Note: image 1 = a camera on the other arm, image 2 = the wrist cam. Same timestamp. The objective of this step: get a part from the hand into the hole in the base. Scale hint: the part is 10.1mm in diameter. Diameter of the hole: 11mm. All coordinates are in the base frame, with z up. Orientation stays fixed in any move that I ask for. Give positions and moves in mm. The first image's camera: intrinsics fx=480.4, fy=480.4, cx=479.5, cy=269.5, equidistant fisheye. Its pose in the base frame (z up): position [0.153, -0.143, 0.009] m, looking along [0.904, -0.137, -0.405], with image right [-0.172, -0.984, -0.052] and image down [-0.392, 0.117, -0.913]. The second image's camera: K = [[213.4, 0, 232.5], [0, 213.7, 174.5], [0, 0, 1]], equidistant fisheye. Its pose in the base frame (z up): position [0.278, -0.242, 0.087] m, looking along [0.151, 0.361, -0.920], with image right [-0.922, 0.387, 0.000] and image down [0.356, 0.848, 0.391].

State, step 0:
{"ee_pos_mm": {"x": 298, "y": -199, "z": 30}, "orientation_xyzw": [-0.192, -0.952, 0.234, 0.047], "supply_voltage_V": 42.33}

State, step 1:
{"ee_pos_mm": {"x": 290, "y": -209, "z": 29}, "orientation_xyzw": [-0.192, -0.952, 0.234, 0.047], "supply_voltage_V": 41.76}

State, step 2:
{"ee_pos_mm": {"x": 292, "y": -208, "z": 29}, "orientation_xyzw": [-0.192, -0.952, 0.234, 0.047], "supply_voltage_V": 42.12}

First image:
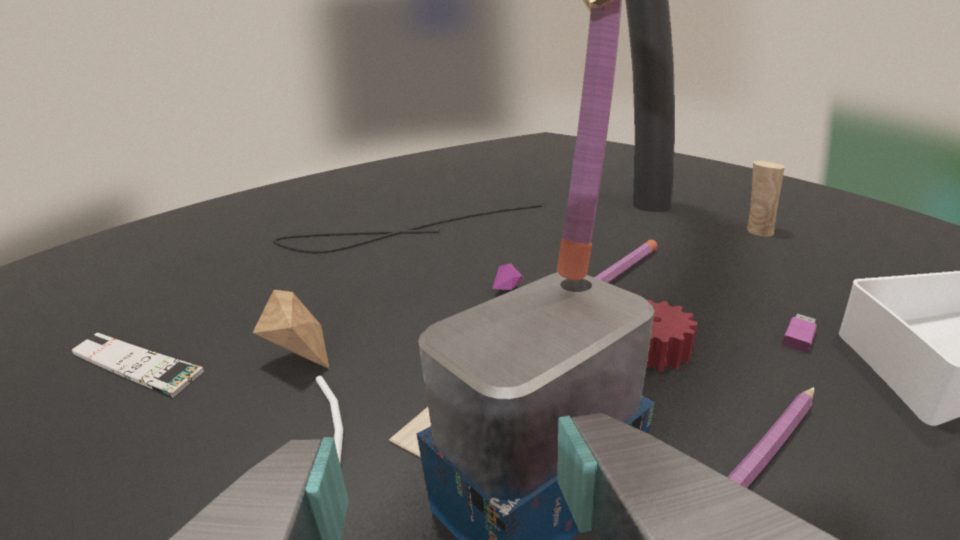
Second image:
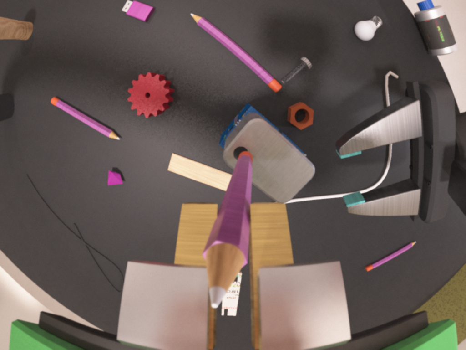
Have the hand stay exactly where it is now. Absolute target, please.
{"x": 292, "y": -208, "z": 29}
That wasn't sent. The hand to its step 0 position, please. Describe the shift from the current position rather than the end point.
{"x": 6, "y": 9, "z": 1}
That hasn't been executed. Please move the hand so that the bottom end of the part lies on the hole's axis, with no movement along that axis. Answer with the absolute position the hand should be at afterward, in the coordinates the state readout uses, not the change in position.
{"x": 294, "y": -211, "z": 29}
